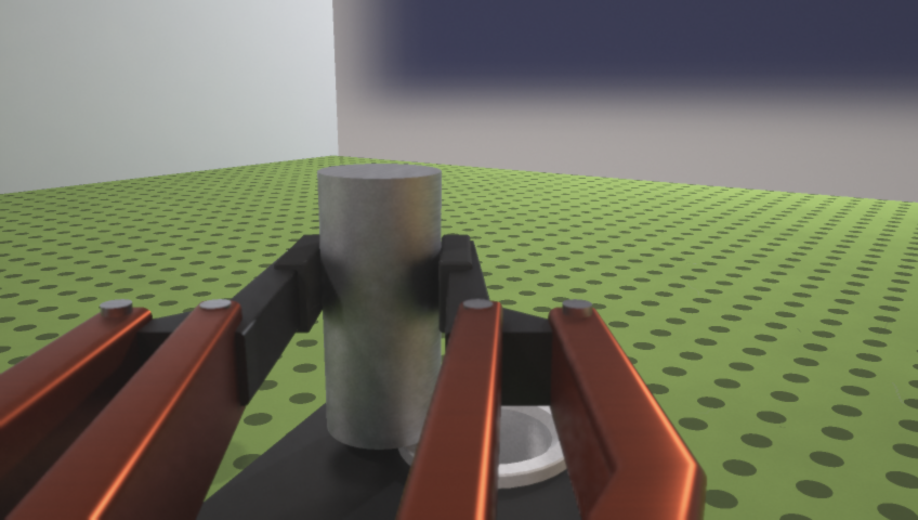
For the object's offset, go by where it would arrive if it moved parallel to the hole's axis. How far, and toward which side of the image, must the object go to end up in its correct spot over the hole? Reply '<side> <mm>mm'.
right 24.0mm
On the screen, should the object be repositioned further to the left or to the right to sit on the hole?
It should be repositioned further to the right.
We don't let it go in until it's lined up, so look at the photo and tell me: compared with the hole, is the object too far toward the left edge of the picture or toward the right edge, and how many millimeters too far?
Toward the left edge, 24.0 mm
